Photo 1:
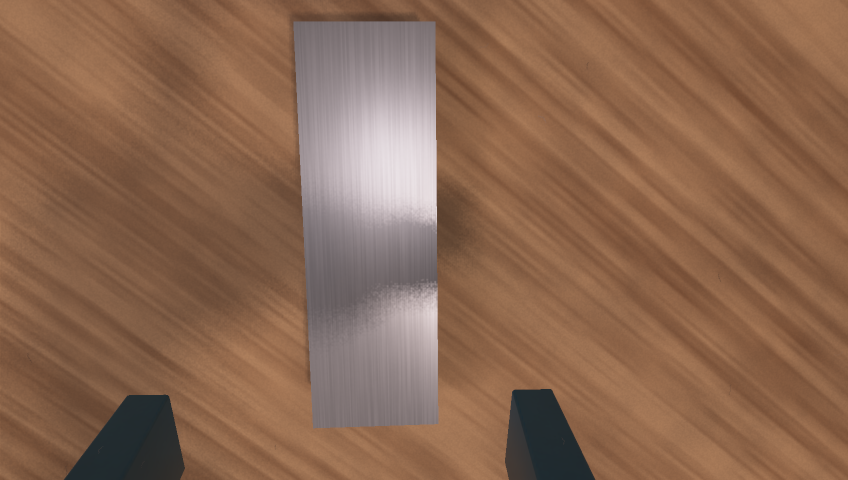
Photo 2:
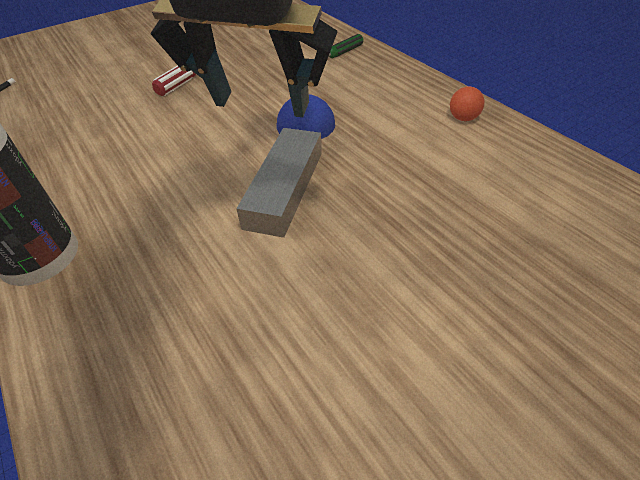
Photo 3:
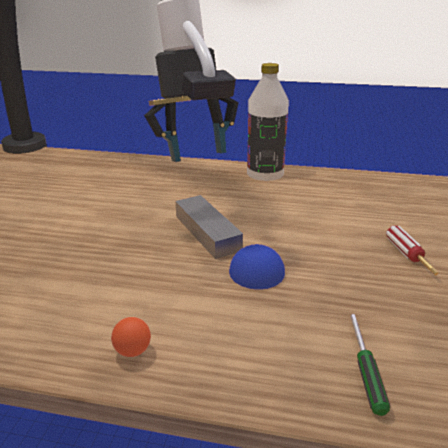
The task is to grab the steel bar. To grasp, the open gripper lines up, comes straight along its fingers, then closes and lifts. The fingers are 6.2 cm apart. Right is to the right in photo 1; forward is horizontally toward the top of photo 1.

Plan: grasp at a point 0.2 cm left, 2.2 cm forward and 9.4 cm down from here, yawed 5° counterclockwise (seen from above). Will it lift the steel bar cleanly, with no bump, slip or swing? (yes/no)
yes
